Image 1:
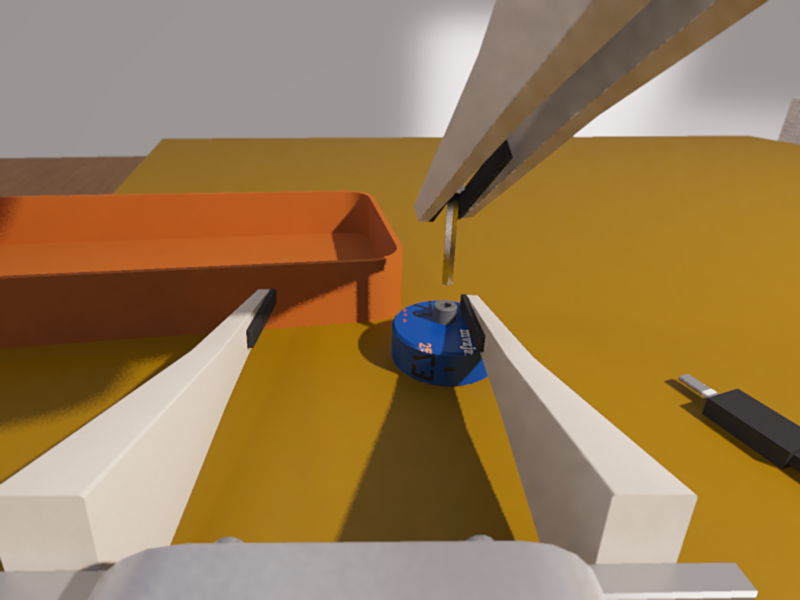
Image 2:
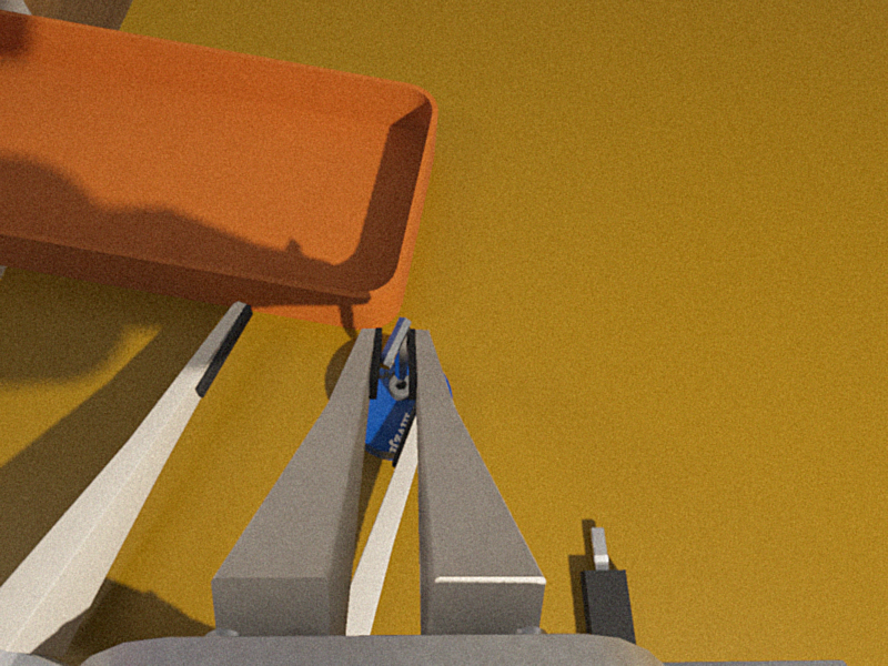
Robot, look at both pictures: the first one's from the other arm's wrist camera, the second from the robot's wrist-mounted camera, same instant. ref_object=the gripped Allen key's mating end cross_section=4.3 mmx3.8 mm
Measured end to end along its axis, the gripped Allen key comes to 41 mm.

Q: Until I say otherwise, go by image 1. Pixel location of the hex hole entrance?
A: (445, 304)
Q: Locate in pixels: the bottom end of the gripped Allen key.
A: (447, 283)
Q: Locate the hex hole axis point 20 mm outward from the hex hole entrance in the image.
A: (449, 254)
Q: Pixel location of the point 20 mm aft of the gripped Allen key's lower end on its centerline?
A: (450, 230)
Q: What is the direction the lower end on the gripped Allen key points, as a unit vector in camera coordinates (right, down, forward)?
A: [-0.03, 0.90, 0.44]
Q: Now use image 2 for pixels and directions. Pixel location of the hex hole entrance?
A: (400, 383)
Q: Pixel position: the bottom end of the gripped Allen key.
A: (401, 375)
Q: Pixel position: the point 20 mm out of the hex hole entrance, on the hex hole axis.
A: (401, 363)
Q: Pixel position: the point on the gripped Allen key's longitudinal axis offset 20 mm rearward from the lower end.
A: (401, 352)
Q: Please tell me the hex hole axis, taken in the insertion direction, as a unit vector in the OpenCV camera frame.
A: [-0.08, 0.43, 0.90]
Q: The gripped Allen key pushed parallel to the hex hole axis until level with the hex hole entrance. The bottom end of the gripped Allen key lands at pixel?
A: (400, 384)
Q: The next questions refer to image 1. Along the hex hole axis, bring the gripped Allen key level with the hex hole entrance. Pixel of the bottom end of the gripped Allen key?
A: (445, 304)
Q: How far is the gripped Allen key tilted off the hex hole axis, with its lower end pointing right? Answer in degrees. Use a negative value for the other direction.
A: 0.3
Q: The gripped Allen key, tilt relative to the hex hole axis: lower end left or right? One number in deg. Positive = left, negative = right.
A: -0.3
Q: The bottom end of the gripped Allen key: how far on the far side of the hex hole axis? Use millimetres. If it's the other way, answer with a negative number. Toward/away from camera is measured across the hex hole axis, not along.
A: 0
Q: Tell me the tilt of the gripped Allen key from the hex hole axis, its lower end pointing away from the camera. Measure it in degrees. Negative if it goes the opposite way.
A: 0.0
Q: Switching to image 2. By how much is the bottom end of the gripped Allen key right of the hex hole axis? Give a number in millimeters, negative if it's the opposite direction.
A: 0
